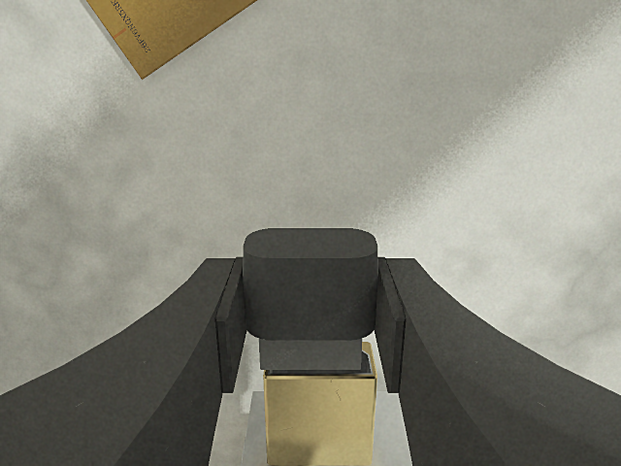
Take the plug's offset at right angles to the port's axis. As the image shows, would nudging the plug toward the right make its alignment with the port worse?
No

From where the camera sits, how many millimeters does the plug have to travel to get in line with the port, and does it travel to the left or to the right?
2 mm, to the right

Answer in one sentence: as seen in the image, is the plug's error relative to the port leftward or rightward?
Its error is leftward.

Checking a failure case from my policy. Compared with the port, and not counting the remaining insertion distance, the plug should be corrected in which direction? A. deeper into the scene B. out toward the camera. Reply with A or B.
A
